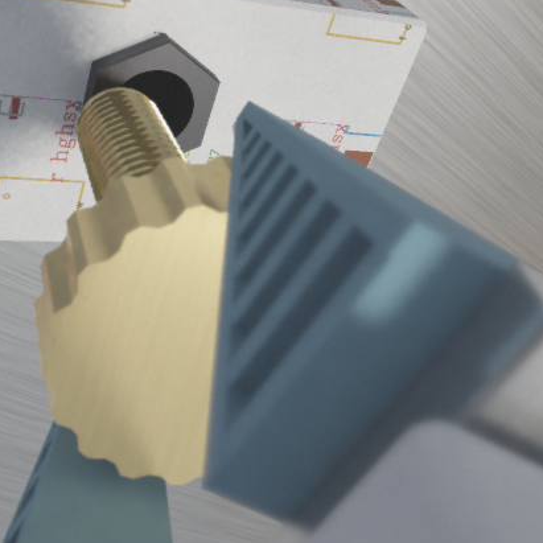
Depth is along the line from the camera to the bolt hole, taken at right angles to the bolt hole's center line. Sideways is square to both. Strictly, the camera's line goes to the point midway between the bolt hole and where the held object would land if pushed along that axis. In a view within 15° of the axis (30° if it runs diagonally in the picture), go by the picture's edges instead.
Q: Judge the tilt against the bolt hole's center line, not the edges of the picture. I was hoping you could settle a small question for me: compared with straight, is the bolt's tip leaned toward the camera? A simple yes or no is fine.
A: No
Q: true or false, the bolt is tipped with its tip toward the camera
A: false
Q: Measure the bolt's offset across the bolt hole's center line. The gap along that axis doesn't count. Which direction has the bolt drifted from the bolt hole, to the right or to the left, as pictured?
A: It has drifted to the left.
